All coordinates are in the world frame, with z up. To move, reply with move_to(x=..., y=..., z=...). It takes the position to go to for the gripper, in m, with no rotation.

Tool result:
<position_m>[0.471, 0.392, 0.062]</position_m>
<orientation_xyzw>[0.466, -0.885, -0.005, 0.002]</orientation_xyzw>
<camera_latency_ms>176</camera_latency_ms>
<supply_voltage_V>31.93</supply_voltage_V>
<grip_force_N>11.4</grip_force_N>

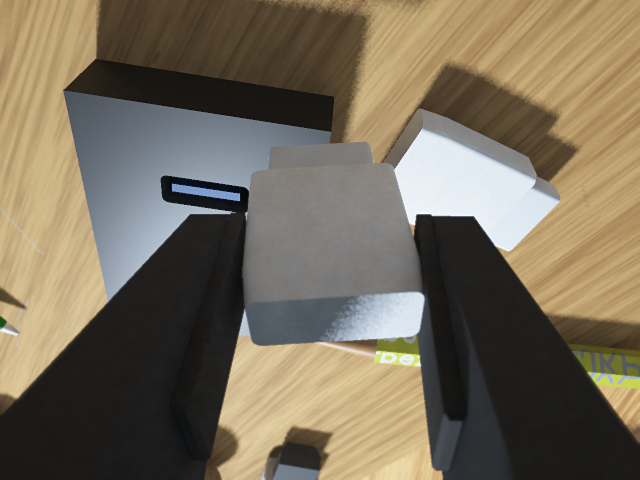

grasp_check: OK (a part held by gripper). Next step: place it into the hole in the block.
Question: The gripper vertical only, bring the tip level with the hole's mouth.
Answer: move_to(x=0.471, y=0.392, z=0.056)
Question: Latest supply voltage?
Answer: 31.93 V
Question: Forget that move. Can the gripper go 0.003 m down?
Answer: move_to(x=0.471, y=0.392, z=0.059)
